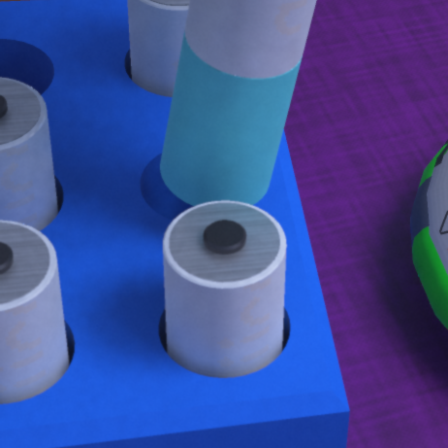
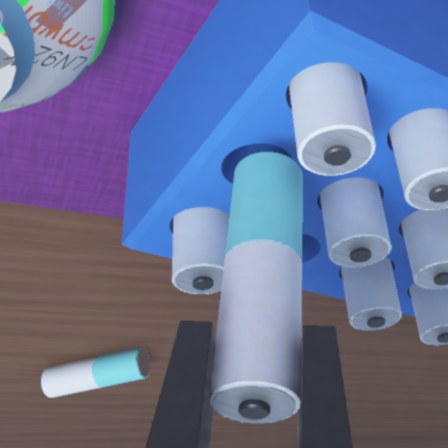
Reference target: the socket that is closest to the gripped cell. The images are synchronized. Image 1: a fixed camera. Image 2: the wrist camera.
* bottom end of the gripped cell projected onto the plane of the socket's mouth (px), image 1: (215,211)
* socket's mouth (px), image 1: (200,182)
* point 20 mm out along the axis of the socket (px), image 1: (198,68)
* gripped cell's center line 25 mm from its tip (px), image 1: (247,25)
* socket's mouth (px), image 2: (257,167)
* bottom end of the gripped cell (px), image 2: (268,175)
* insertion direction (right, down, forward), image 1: [-0.11, 0.71, 0.69]
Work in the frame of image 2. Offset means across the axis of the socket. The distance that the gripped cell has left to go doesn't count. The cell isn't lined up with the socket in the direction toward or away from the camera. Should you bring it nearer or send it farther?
Farther
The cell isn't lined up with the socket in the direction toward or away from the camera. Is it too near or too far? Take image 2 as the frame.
Too near
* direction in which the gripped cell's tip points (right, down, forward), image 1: [-0.27, 0.69, 0.67]
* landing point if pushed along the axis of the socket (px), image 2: (266,150)
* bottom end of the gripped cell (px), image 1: (214,174)
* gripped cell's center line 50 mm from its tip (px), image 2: (254,405)
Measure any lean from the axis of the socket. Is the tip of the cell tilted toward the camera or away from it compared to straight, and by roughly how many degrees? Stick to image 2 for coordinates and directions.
Away from the camera, 6.9°
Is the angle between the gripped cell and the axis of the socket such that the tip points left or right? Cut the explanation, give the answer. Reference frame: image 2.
right
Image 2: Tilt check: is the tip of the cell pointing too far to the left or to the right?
right
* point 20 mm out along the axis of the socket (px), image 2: (263,244)
